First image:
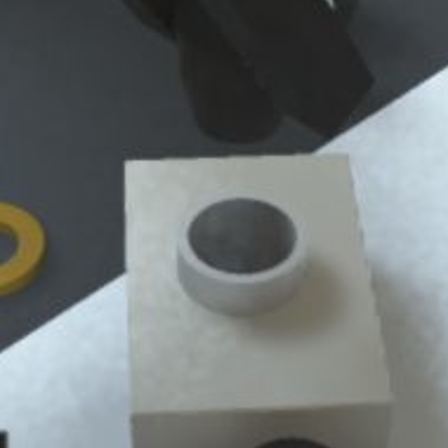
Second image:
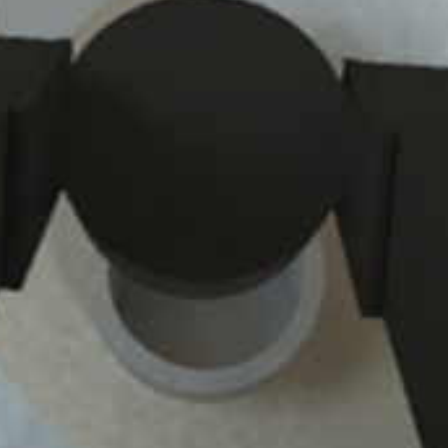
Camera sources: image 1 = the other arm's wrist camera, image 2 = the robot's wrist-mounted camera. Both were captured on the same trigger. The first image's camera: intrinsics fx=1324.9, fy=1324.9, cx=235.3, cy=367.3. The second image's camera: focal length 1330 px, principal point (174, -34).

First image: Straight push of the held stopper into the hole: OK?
Not yet. Shift the held stopper 1.3 mm right. Then slide it straight in.
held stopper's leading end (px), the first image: (238, 113)
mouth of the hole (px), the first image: (242, 235)
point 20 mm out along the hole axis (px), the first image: (243, 168)
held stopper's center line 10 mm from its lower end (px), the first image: (239, 74)
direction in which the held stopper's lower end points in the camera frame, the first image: [-0.02, 0.64, 0.77]
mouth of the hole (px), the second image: (205, 268)
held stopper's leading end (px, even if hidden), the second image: (197, 201)
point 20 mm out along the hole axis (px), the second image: (206, 229)
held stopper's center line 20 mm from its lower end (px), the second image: (201, 142)
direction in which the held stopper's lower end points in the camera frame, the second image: [0.00, 0.42, 0.91]
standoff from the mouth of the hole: 35.0 mm
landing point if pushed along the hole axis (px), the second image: (196, 274)
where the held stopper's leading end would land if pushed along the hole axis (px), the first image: (236, 235)
